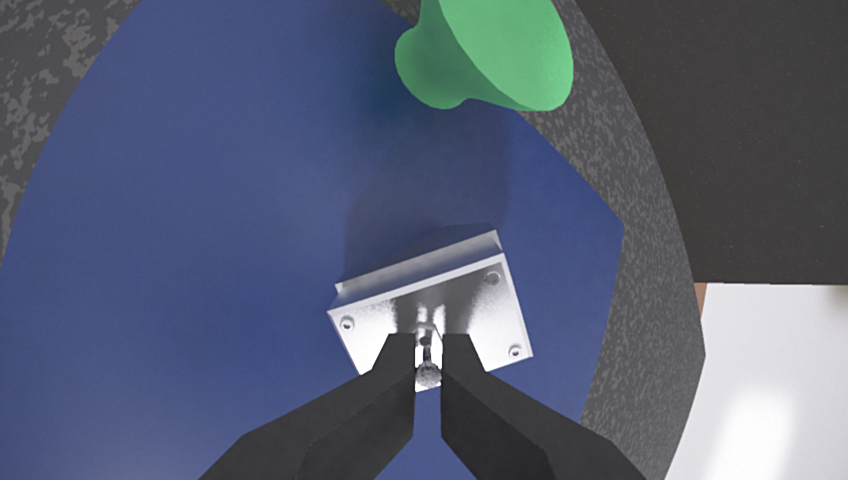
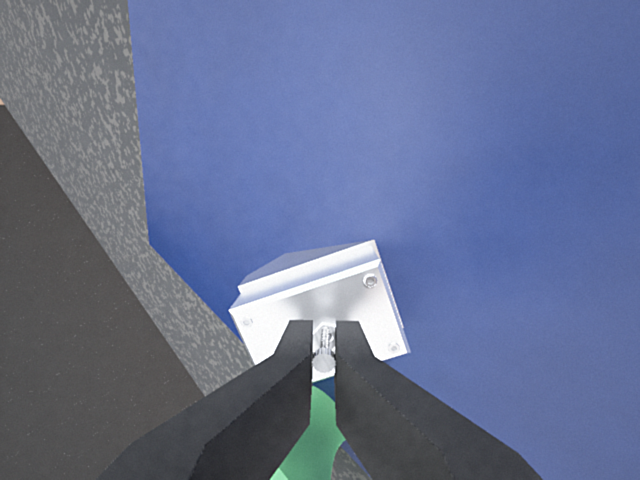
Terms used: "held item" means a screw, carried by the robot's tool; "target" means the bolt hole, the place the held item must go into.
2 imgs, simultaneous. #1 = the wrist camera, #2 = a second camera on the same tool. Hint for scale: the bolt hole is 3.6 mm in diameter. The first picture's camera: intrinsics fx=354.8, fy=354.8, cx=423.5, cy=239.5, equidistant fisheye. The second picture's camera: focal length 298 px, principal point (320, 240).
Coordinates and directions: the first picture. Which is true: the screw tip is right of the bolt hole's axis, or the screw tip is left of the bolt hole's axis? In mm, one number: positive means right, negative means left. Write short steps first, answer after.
Tip at (426, 349), bolt hole at (424, 341)
Gap along the axis ≈ 0.3 mm
Pushed straight in, it lands at (426, 349)
Its miss has a component of 2.1 px right
Scale that way ≈ 3.26 px/mm
Offset = 2.1 / 3.26 = 0.6 mm
=> 0.6

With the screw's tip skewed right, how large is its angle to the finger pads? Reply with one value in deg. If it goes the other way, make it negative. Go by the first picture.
-2

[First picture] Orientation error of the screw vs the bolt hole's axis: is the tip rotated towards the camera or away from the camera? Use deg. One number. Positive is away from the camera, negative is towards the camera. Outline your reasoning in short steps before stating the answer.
Tip at (426, 349)
10 mm back along its center line: (427, 365)
If it were straight, that would be at (426, 367)
The difference has a component of 2.7 px towards the camera
At about 2.88 px/mm, that's 2.7 / 2.88 = 0.9 mm
Its rear end leans asin(0.9 / 10) = 5° that way, so its tip points away from the camera
=> 5

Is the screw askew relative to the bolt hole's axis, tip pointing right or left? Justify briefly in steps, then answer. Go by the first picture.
Tip at (426, 349)
10 mm back along its center line: (427, 365)
If it were straight, that would be at (426, 367)
The difference has a component of 1.0 px right
At about 3.55 px/mm, that's 1.0 / 3.55 = 0.3 mm
Its rear end leans asin(0.3 / 10) = 2° that way, so its tip points left
=> left

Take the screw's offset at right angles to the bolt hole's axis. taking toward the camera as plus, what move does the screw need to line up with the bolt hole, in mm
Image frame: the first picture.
+2.8 mm

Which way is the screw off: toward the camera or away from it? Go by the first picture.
Away from the camera, 2.8 mm.
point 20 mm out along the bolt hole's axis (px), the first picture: (423, 379)
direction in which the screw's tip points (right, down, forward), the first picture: [-0.01, -0.14, 0.99]
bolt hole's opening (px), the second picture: (327, 337)
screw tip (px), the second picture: (325, 330)
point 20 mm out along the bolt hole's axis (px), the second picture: (327, 373)
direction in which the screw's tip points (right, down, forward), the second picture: [0.05, -0.29, 0.95]
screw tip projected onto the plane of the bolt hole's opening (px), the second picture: (325, 329)

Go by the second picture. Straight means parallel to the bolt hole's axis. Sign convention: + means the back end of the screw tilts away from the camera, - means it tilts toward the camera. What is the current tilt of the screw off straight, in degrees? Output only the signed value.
+5

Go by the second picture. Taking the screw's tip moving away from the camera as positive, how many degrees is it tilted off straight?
-5°
